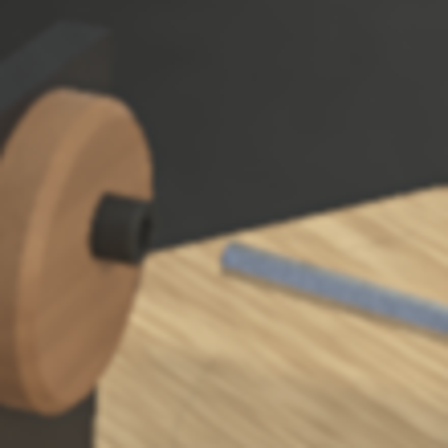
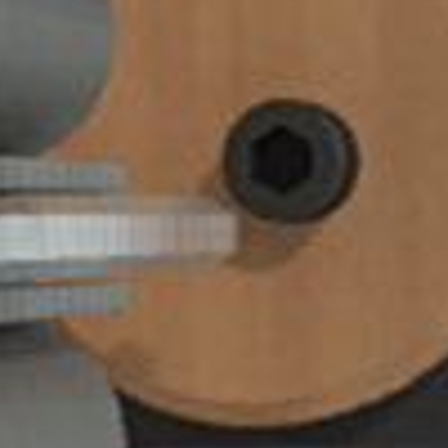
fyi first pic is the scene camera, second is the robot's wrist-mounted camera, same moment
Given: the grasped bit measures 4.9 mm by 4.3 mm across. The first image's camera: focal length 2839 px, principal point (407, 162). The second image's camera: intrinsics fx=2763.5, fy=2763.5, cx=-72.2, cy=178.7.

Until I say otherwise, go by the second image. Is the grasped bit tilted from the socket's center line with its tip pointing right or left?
right

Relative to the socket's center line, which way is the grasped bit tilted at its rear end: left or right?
left

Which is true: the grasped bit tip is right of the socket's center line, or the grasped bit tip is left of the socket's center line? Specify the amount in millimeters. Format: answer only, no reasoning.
3.1 mm left

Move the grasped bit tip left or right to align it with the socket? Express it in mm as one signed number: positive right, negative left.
+3.1

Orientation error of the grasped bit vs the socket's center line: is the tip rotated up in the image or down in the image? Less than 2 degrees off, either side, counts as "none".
none

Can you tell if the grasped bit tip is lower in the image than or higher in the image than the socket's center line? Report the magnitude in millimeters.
5.1 mm lower

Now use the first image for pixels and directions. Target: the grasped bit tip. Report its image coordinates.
(224, 257)

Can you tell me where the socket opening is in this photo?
(144, 234)

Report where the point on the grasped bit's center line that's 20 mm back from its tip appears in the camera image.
(369, 301)

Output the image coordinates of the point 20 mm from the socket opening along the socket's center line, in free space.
(292, 263)

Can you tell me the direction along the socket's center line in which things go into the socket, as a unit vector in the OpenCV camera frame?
[-0.95, -0.18, 0.25]

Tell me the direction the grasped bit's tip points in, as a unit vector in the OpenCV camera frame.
[-0.94, -0.27, 0.21]

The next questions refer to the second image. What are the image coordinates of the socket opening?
(281, 160)

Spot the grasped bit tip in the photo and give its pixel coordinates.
(207, 232)

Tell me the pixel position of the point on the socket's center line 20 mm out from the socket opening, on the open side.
(213, 153)

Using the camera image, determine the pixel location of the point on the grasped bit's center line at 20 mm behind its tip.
(95, 235)

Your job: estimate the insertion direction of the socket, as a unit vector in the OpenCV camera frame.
[0.34, 0.01, 0.94]

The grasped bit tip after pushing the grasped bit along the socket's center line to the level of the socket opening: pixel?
(238, 232)

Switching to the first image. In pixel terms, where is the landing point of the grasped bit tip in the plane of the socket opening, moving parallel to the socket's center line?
(158, 244)

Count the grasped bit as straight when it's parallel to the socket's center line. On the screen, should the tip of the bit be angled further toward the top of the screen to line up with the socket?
No

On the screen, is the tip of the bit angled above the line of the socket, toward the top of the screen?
Yes
